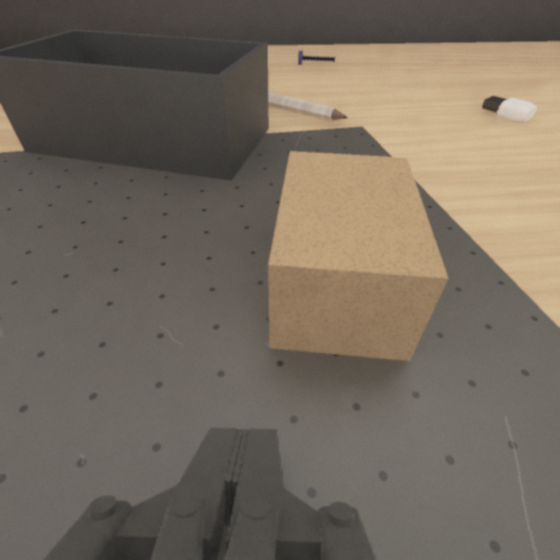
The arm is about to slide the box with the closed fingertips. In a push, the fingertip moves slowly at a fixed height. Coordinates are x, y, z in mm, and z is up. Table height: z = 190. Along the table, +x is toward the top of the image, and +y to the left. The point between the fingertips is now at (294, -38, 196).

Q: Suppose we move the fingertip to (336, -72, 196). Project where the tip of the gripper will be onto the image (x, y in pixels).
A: (345, 327)

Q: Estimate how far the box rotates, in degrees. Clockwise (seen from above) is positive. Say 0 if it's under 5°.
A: -7

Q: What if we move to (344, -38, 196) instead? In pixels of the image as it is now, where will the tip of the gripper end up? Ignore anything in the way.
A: (252, 311)
